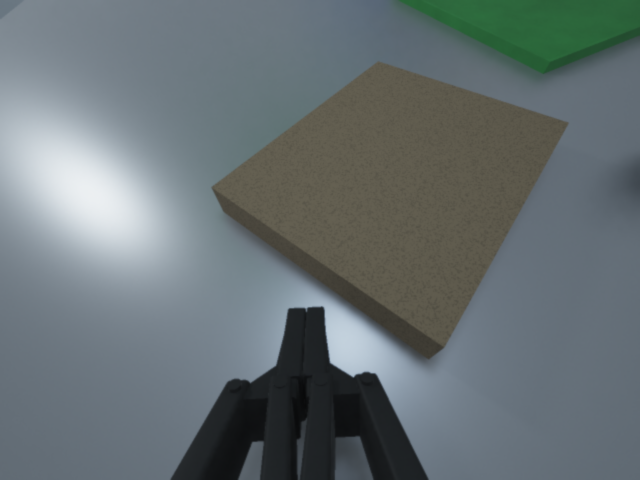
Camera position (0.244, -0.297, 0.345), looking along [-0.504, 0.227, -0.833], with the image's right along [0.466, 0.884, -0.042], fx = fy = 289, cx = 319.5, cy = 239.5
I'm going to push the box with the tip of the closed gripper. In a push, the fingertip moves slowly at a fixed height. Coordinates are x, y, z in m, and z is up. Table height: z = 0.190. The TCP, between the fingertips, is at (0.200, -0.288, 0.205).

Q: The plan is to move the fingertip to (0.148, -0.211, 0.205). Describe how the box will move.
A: It slides along with almost no turn.

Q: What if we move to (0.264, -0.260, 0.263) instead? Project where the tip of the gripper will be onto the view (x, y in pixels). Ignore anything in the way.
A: (519, 435)

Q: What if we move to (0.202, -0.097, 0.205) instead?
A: (577, 185)

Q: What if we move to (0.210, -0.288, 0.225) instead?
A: (314, 332)

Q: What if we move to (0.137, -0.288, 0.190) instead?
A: (265, 246)

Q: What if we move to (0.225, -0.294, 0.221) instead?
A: (319, 376)

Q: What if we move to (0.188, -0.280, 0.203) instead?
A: (311, 300)
